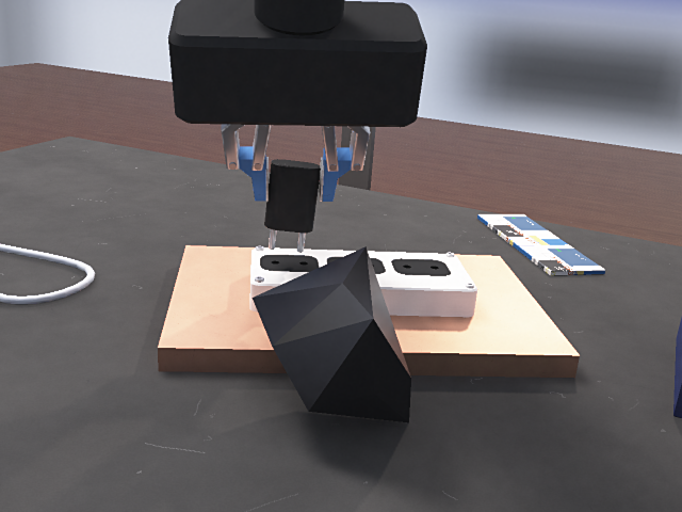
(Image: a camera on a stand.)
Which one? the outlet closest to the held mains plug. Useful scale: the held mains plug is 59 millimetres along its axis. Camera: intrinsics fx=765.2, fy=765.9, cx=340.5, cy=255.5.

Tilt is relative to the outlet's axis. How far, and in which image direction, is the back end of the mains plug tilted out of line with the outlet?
4° to the right

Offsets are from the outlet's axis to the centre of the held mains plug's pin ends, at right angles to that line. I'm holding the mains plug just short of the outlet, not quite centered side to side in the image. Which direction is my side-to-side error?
Leftward.
